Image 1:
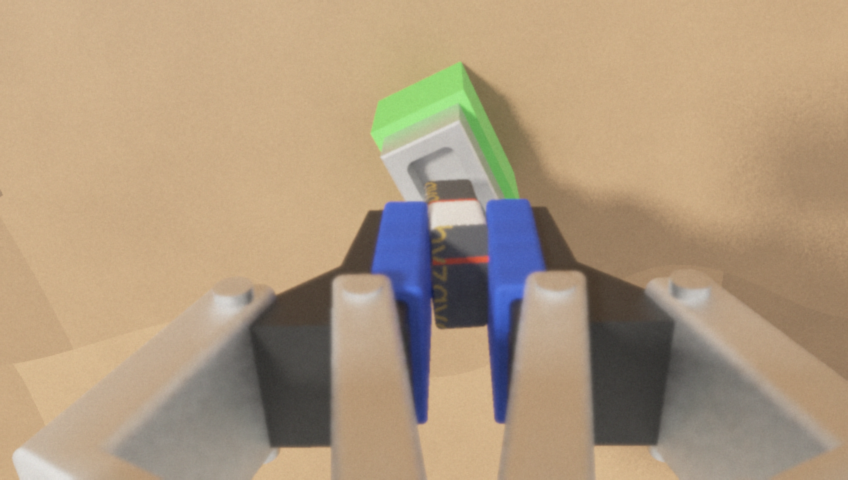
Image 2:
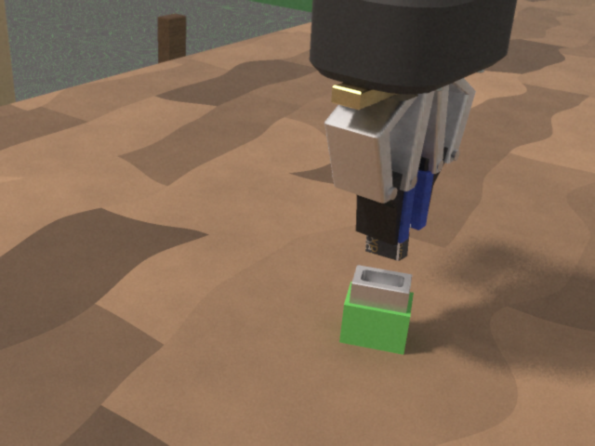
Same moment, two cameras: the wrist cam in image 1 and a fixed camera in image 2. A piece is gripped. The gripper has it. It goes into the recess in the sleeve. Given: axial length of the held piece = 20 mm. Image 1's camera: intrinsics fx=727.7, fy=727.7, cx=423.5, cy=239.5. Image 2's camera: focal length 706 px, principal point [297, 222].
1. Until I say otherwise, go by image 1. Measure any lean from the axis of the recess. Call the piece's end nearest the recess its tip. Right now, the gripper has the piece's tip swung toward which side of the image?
Left
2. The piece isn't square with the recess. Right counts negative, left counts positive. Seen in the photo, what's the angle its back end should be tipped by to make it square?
4°
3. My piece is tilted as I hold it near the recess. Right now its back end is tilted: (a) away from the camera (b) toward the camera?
b
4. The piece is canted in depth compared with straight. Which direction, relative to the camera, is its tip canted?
Away from the camera
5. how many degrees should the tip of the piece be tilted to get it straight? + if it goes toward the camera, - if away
+6°
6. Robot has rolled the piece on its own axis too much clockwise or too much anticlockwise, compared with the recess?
clockwise
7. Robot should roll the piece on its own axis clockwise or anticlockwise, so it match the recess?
anticlockwise
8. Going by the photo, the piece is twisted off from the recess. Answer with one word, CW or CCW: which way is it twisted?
CW
